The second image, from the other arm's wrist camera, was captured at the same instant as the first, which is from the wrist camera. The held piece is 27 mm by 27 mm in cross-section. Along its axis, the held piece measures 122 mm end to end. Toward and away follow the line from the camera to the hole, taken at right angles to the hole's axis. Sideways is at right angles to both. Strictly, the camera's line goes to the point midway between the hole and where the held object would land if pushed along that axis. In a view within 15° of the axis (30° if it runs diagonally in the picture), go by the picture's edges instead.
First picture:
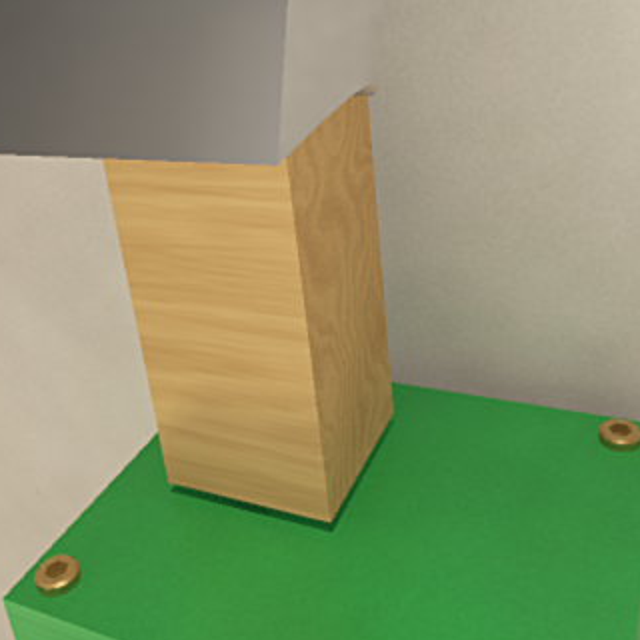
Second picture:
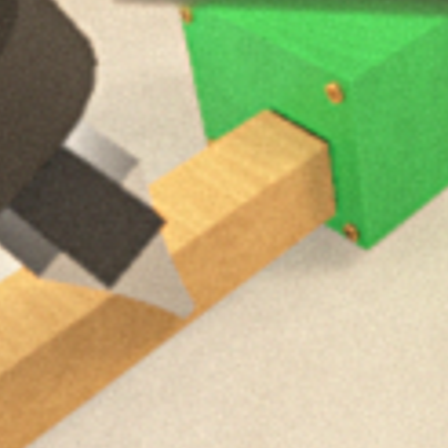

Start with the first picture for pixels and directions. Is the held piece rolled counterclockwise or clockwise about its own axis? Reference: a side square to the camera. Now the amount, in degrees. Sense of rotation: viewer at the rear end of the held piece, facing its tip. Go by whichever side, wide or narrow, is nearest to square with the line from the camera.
30° clockwise
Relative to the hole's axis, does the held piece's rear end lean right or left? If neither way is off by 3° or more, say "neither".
neither
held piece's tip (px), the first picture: [284, 446]
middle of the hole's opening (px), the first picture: [286, 454]
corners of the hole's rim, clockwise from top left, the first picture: [250, 394], [395, 420], [332, 532], [170, 491]
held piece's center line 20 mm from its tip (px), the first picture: [269, 337]
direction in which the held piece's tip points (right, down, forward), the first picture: [0.13, 0.92, 0.37]
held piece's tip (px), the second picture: [300, 161]
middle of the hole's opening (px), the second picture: [305, 159]
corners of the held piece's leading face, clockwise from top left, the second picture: [265, 109], [327, 144], [336, 213], [276, 177]
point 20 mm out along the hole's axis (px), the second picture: [256, 193]
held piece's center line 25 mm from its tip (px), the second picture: [238, 205]
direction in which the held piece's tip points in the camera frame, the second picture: [0.67, -0.46, 0.58]
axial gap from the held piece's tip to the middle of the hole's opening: 2 mm
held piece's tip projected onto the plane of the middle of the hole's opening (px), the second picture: [305, 158]
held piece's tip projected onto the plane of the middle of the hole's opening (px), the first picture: [286, 455]
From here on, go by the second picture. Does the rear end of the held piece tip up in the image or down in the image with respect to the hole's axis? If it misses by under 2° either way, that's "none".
none
